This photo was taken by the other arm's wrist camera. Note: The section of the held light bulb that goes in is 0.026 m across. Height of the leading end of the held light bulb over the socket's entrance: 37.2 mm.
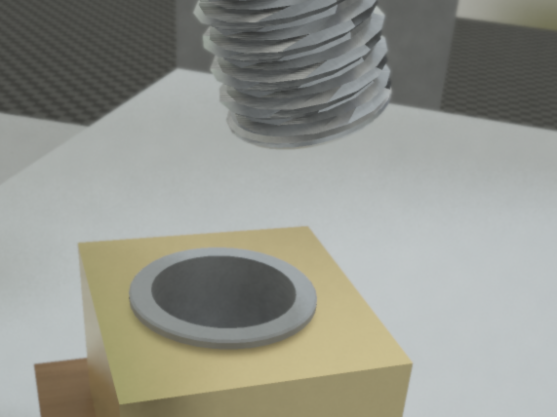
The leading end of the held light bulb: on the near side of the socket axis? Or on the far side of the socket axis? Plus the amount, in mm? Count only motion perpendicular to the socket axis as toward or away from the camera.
8.3 mm to the near side
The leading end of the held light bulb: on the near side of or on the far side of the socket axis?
Near side
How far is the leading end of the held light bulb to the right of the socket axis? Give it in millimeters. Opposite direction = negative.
12.3
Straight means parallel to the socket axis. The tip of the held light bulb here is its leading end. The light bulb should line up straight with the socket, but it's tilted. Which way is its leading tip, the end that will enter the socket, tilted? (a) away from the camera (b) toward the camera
a
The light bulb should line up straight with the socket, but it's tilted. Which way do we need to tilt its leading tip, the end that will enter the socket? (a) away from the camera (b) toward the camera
b
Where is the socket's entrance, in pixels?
(224, 289)
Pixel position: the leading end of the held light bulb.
(309, 108)
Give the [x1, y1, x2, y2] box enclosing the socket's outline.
[151, 255, 296, 328]
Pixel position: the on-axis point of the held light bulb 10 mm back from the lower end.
(296, 44)
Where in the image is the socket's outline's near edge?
(219, 328)
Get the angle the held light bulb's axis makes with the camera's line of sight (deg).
64
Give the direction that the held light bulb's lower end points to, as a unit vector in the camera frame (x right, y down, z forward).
[0.18, 0.72, 0.67]
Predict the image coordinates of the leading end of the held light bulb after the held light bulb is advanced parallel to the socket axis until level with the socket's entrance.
(291, 317)
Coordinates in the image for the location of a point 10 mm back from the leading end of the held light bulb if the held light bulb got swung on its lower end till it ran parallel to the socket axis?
(316, 40)
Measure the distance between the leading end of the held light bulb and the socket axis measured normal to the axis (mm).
14.9
